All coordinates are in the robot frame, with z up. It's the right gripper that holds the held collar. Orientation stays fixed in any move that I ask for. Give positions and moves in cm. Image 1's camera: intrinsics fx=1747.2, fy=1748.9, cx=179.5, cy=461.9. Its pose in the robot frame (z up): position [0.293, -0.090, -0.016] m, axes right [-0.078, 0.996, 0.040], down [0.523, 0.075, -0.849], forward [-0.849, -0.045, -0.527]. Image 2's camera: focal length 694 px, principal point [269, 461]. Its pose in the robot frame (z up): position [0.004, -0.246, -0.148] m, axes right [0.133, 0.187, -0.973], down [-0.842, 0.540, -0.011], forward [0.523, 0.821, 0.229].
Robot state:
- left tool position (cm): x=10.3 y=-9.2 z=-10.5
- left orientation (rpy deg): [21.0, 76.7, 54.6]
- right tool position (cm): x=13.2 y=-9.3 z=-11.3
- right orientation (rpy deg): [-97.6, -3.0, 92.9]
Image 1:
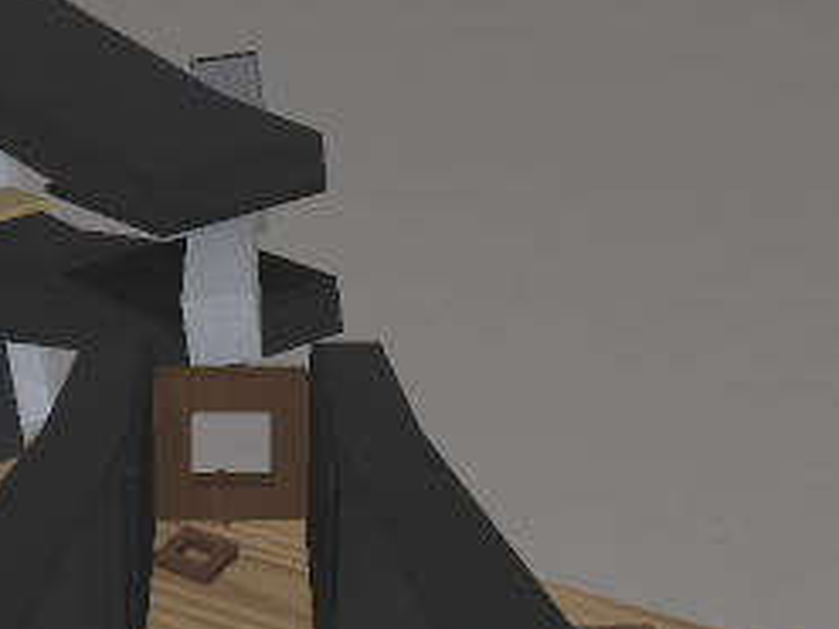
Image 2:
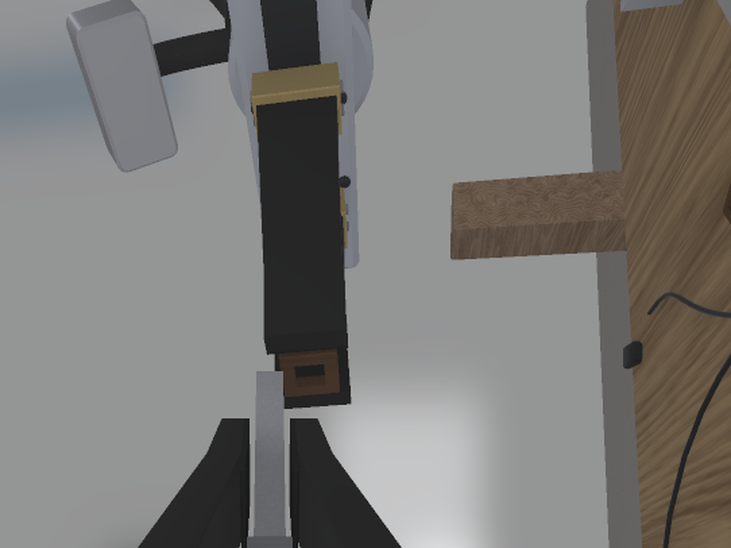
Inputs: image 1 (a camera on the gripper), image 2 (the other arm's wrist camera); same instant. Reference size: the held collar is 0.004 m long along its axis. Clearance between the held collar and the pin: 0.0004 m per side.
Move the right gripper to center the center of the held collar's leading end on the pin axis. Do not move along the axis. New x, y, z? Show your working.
Now at x=13.2 y=-9.3 z=-11.3
Move by x=-0.2 y=-0.2 z=1.1
x: 13.2 - 0.2 = 13.0
y: -9.3 - 0.2 = -9.5
z: -11.3 + 1.1 = -10.2
=> x=13.0 y=-9.5 z=-10.2
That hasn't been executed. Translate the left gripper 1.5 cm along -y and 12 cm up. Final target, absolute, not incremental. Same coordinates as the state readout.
x=10.3 y=-10.7 z=1.5
